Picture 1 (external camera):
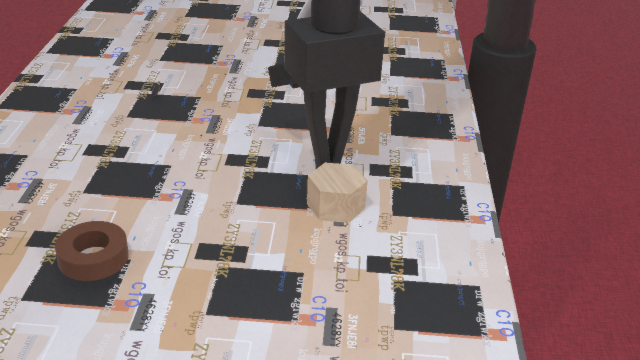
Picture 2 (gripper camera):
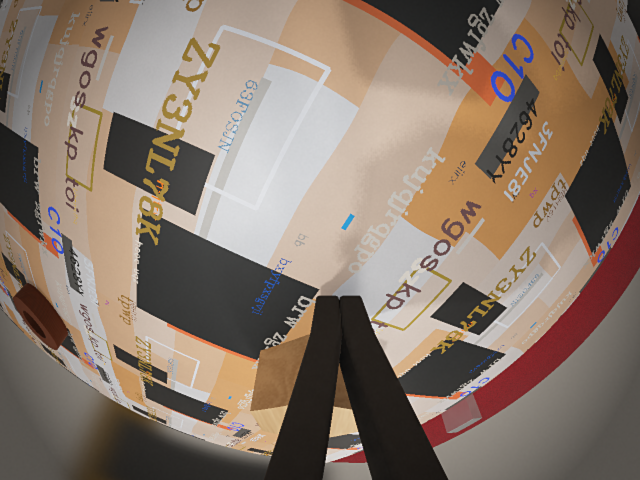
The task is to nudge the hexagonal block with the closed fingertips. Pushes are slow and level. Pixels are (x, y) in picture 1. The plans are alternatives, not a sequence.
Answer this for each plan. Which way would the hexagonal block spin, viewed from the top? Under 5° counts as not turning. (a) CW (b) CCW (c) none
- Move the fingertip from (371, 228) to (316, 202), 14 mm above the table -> a
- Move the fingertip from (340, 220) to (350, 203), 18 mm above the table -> b
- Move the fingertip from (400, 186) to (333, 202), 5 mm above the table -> c
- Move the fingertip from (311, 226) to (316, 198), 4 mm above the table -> a
